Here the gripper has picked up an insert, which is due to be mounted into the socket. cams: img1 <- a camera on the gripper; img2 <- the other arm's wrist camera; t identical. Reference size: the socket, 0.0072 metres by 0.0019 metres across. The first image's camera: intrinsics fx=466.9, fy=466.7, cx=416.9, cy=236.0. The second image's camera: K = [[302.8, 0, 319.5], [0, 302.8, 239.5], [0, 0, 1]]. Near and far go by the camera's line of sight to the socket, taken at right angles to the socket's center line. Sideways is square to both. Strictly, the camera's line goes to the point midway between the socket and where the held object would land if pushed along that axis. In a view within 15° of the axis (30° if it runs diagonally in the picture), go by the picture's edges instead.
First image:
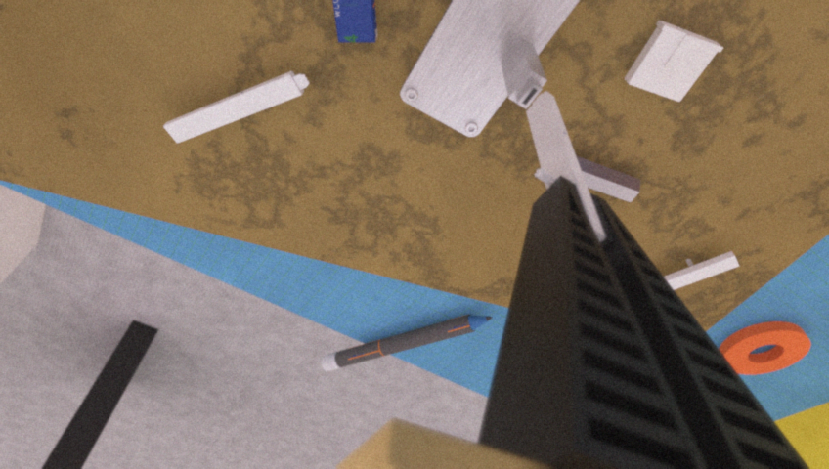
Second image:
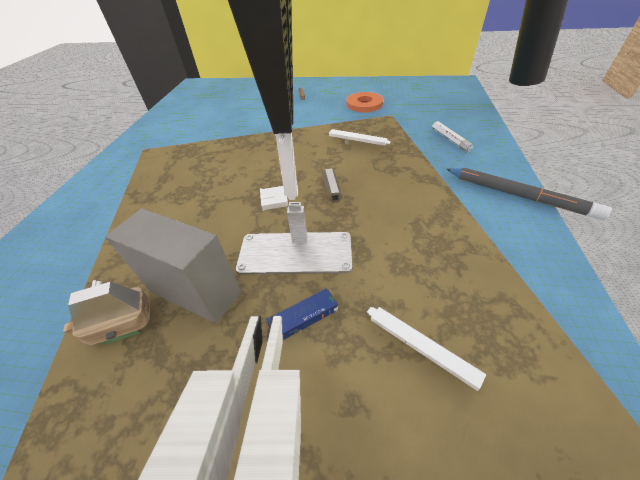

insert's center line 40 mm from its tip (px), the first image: [556, 157]
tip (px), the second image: [291, 199]
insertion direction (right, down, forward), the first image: [0.05, -0.67, 0.74]
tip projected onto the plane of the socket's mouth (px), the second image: [292, 202]
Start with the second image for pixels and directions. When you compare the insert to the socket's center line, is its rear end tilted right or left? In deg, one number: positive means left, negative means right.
-1
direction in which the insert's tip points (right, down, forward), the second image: [0.03, 0.70, 0.72]
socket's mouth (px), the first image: [529, 96]
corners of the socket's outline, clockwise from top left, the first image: [533, 87], [537, 90], [525, 105], [521, 102]
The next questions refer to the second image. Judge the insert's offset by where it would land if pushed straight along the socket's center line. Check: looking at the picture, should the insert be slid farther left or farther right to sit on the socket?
Farther right
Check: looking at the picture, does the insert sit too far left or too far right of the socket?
Too far left
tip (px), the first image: [538, 98]
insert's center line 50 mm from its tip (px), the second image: [284, 143]
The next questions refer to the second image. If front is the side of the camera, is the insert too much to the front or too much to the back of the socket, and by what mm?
Too much to the back, 2.2 mm.
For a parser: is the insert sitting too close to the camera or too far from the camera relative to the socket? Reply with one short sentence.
It is too far from the camera.
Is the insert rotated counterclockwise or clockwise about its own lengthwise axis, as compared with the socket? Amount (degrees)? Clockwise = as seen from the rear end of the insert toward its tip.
clockwise, 4°
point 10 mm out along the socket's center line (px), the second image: [293, 194]
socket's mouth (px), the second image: [294, 203]
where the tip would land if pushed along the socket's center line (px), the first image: [536, 94]
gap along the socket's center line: 2.9 mm
